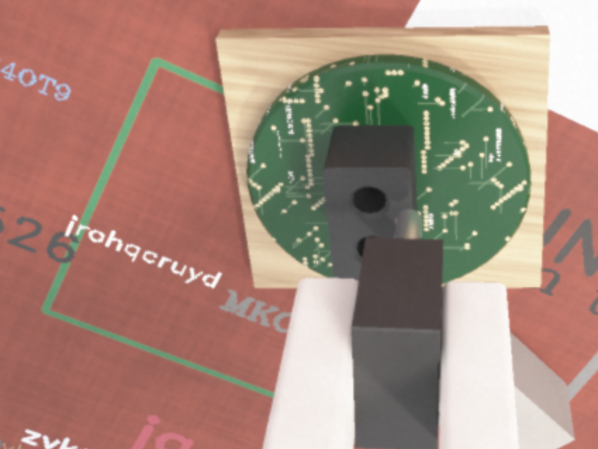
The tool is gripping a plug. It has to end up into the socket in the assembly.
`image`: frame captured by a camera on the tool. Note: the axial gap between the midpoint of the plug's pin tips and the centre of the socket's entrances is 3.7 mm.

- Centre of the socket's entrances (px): (370,227)
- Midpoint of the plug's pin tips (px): (409,245)
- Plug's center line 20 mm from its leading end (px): (401,332)
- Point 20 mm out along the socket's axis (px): (359,313)
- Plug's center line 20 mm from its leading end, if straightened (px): (403,336)
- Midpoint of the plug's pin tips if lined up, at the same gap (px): (368,241)
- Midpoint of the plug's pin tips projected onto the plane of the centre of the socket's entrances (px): (410,230)
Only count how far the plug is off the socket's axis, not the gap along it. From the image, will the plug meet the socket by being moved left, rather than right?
Yes
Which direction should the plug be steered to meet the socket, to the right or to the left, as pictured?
It should be steered to the left.
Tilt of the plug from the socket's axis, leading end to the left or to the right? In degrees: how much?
1 deg right
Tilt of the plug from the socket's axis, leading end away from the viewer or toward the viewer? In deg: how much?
2 deg away
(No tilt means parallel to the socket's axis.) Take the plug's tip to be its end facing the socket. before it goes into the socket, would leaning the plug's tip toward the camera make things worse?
no
